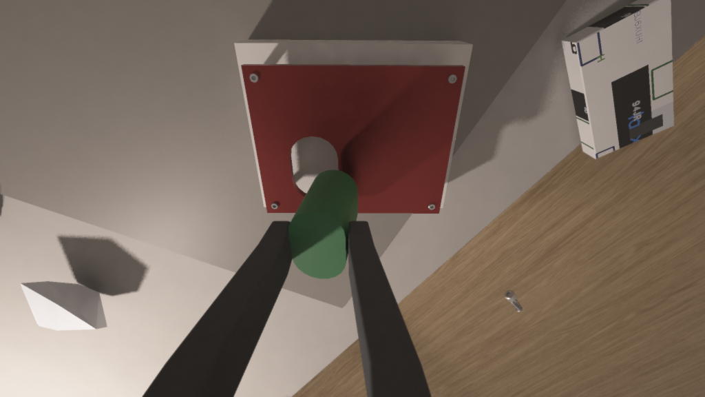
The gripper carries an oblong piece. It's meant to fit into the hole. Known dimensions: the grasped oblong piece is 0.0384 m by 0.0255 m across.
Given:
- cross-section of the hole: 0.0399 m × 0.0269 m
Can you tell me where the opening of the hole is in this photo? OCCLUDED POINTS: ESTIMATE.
[314, 170]
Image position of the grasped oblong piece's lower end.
[335, 200]
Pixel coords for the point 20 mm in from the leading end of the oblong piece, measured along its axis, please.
[327, 221]
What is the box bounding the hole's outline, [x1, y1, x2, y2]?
[289, 136, 338, 199]
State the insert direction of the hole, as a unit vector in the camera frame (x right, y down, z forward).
[0.00, -0.52, 0.85]
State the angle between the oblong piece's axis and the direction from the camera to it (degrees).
33.4
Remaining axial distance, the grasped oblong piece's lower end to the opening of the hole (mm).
12.4 mm
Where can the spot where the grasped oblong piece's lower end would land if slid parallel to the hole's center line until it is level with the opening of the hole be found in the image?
[336, 189]
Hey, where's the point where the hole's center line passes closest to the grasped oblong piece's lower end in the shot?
[311, 180]
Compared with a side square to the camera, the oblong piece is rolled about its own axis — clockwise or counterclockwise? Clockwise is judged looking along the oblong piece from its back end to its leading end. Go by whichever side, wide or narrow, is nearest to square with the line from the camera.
Counterclockwise
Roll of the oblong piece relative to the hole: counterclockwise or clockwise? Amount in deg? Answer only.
0.3° counterclockwise
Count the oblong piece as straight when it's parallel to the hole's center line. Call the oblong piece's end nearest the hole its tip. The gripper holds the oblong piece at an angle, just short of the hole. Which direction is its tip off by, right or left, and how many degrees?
Right, 7.9 degrees
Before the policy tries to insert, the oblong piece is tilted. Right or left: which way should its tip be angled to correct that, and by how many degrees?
Left, 7.9 degrees
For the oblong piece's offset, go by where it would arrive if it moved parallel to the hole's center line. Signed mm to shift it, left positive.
14.6 mm
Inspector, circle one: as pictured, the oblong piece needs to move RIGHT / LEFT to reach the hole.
Left
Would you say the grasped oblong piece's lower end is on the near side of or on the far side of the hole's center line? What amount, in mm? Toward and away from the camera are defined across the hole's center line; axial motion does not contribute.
10.3 mm to the far side
